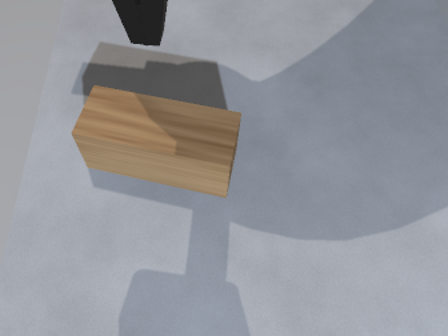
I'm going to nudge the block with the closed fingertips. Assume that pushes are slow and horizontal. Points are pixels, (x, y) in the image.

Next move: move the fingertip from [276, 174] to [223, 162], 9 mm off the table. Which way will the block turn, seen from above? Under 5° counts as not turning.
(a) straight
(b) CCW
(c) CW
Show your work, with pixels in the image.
In the image, it goes mostly left.
The center of mass is at [160, 141]. Projected to the push's height, it's at [161, 150].
The push's line passes through the center of mass.
Pushing left, through the center of mass, slides it with almost no turn.
Answer: a
